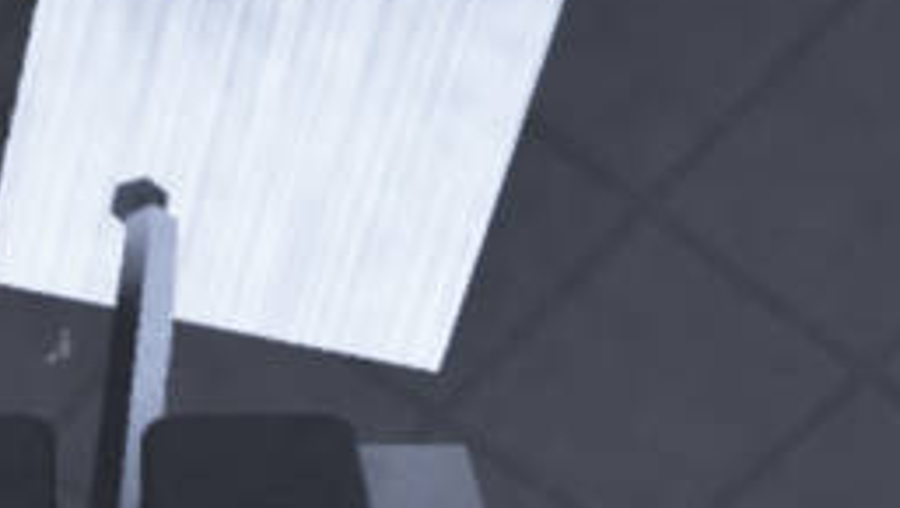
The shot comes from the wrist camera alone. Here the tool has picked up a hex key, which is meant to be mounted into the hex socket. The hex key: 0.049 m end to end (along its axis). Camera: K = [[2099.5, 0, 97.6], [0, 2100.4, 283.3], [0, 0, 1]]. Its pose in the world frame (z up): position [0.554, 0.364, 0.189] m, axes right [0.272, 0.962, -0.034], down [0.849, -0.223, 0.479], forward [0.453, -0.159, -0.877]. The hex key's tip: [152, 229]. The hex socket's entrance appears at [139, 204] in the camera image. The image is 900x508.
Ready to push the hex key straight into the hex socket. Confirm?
Not yet. Swing the hex key's rear end 2° to the right, pivoting on its tip. Twist it 12° clockwise, as seen from its rear end. Shift the hex key 1 mm to the left and 4 mm away from the viewer. Then slide it straight in.
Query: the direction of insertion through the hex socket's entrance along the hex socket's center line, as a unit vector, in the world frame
[0.00, 0.00, -1.00]
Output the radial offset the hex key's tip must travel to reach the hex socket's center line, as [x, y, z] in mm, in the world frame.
[3.9, -2.0, 0.0]
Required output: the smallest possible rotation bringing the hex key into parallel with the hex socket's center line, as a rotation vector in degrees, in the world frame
[-2, 0, 0]
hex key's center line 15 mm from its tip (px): [138, 362]
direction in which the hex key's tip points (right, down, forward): [0.07, -0.49, 0.87]
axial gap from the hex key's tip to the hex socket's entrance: 12 mm
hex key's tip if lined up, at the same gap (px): [136, 293]
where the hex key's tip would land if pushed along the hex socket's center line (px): [154, 143]
